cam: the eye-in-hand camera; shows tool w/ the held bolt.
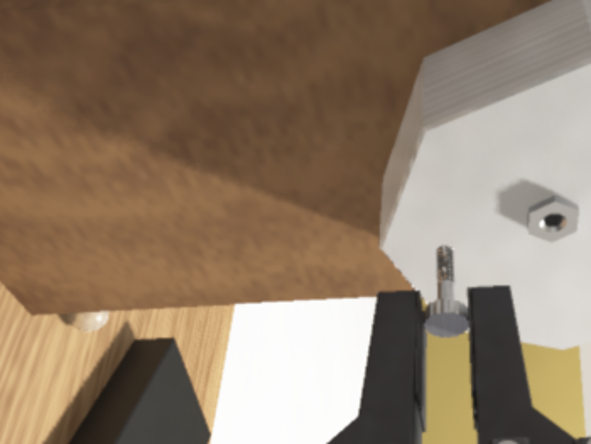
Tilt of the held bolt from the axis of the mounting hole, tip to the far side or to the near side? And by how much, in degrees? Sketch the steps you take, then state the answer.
Tip at (445, 250)
20 mm back along its center line: (446, 323)
If it were straight, that would be at (446, 321)
The difference has a component of 3.0 px to the far side
At about 2.94 px/mm, that's 3.0 / 2.94 = 1.0 mm
Its rear end leans asin(1.0 / 20) = 3° that way, so its tip points to the near side
So: 3° to the near side

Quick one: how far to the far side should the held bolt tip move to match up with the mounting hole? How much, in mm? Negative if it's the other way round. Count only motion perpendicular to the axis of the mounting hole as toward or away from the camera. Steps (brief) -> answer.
Tip at (445, 250), mounting hole at (553, 222)
Gap along the axis ≈ 5.6 mm
Pushed straight in, it lands at (444, 232)
Its miss has a component of 0.3 px to the far side
Scale that way ≈ 3.12 px/mm
Offset = 0.3 / 3.12 = 0.1 mm
So: -0.1

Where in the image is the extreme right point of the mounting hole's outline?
(563, 222)

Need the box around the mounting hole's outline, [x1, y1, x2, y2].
[543, 215, 563, 229]

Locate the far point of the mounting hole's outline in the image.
(553, 229)

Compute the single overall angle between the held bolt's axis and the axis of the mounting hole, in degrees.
3
